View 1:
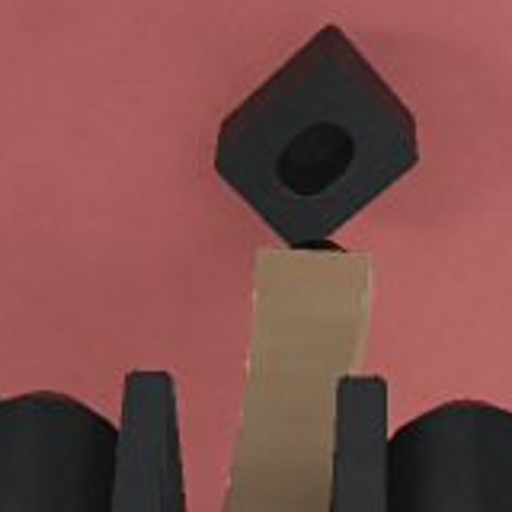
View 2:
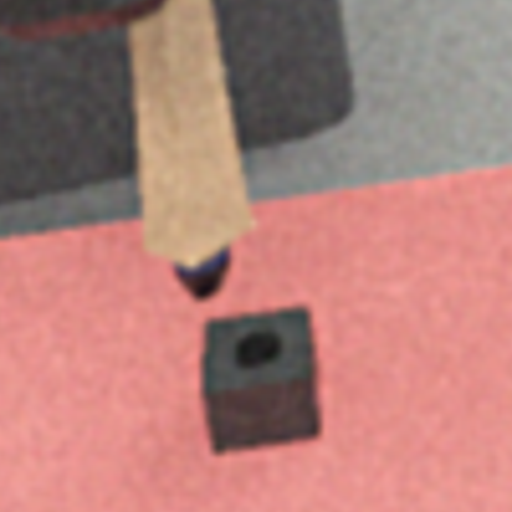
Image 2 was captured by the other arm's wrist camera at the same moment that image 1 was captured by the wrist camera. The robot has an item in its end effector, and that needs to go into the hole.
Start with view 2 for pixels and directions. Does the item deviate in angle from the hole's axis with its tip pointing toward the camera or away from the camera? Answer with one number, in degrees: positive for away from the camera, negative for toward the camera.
-2
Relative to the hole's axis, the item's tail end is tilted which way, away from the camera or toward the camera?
away
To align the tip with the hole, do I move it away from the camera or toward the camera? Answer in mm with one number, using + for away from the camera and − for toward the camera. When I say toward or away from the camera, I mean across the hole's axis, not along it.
-3.0
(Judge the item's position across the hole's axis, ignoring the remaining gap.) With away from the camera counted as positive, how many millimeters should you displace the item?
-3.0 mm
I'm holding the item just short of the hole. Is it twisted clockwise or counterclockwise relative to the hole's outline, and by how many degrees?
Clockwise, 43 degrees.
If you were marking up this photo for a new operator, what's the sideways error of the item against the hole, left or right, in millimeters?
Left, 3.0 mm
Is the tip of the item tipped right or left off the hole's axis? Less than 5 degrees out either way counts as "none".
none
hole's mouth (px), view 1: [315, 161]
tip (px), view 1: [319, 253]
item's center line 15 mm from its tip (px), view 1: [301, 377]
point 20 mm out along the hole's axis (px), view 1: [312, 317]
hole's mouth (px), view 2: [255, 347]
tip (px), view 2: [206, 292]
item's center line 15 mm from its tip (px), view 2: [184, 125]
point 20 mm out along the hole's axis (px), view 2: [216, 130]
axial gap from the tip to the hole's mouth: 4.1 mm
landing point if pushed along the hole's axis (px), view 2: [214, 335]
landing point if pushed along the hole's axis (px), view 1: [320, 225]
